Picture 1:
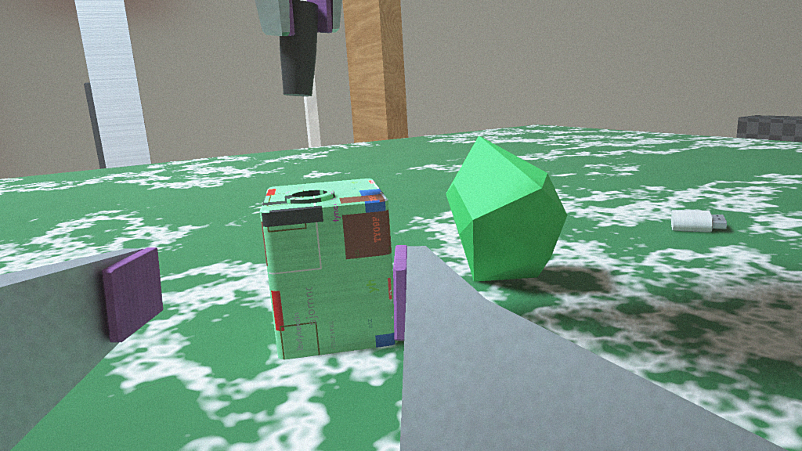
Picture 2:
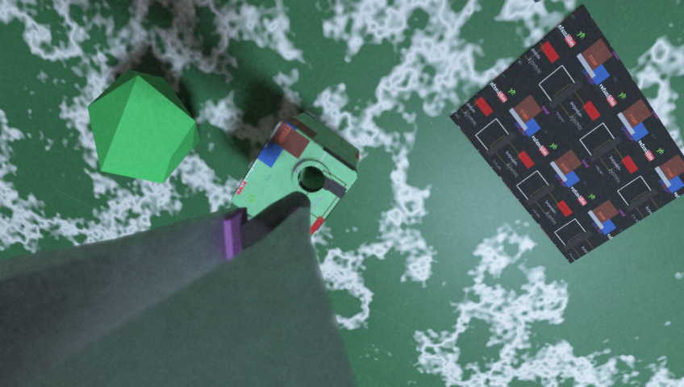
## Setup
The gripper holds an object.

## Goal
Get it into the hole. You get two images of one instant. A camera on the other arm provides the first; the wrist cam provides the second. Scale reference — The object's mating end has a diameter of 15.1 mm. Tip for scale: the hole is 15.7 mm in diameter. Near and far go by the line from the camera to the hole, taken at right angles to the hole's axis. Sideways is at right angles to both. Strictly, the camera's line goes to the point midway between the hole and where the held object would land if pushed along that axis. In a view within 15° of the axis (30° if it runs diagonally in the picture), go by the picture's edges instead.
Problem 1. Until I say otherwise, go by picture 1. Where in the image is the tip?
(297, 95)

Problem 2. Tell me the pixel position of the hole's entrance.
(309, 193)

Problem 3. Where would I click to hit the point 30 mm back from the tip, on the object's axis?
(298, 20)

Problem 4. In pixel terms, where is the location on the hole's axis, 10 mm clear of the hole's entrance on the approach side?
(307, 170)

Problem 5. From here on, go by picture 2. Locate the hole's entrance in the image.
(311, 179)

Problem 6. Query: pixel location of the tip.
(298, 204)

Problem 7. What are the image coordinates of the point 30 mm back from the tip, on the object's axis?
(268, 233)

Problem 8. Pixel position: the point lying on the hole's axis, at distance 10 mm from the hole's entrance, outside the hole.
(308, 184)

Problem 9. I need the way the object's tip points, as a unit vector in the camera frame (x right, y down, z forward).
[0.22, -0.31, 0.92]

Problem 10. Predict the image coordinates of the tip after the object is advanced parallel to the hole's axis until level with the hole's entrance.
(313, 178)

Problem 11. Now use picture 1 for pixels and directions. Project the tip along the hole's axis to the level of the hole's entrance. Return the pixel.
(307, 194)

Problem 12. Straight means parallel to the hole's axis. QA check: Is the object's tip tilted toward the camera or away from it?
The tip is tilted 5.0° toward the camera.

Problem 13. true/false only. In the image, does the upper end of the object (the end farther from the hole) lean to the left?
false

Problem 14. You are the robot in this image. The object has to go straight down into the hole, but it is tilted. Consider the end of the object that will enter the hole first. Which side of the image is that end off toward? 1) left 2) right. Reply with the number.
1
